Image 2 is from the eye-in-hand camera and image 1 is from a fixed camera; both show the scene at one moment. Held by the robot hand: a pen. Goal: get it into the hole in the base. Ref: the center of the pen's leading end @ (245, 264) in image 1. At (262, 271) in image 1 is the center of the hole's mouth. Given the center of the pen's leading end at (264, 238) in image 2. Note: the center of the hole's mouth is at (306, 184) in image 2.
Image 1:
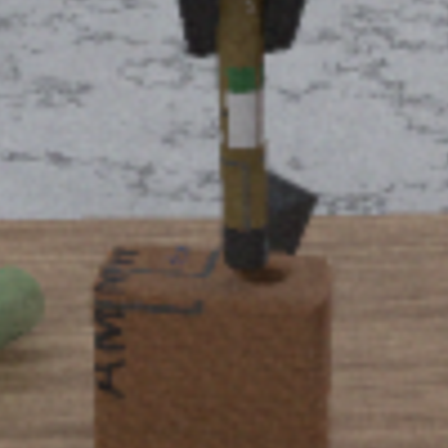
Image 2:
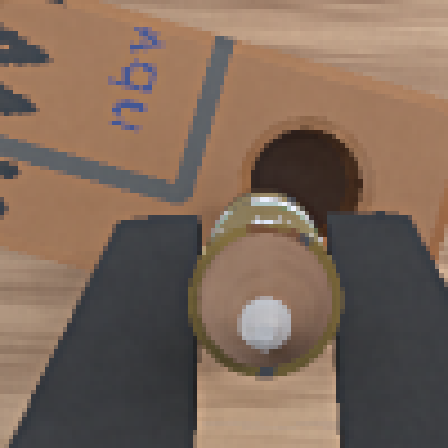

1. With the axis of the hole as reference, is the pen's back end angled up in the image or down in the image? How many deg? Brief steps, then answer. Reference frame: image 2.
Leading end at (264, 238)
50 mm back along its center line: (264, 272)
If it were straight, that would be at (292, 264)
The difference has a component of 7.7 px down in the image
At about 13.89 px/mm, that's 7.7 / 13.89 = 0.6 mm
Its back end leans asin(0.6 / 50) = 1° that way, so its leading end points up in the image
So: down, 1°

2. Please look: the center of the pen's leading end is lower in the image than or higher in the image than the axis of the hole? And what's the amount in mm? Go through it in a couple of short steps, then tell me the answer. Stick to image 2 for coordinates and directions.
Leading end at (264, 238), hole at (306, 184)
Gap along the axis ≈ 3.9 mm
Pushed straight in, it lands at (262, 236)
Its miss has a component of 51.9 px down in the image
Scale that way ≈ 10.37 px/mm
Offset = 51.9 / 10.37 = 5.0 mm
So: lower, 5.0 mm

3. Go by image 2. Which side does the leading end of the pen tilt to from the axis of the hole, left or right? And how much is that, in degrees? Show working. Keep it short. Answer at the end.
Leading end at (264, 238)
50 mm back along its center line: (264, 272)
If it were straight, that would be at (292, 264)
The difference has a component of 27.8 px left
At about 13.83 px/mm, that's 27.8 / 13.83 = 2.0 mm
Its back end leans asin(2.0 / 50) = 2° that way, so its leading end points right
So: right, 2°
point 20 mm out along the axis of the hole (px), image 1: (264, 183)
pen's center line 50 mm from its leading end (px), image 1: (239, 36)
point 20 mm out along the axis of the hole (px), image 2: (320, 187)
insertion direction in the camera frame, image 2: [-0.06, 0.05, 1.00]
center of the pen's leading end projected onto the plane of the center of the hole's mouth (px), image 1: (245, 281)

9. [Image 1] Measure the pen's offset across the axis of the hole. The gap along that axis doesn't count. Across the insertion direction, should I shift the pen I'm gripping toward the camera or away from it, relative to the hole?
I should shift it away from the camera.

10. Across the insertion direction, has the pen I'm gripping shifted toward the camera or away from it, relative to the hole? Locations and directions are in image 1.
It has shifted toward the camera.
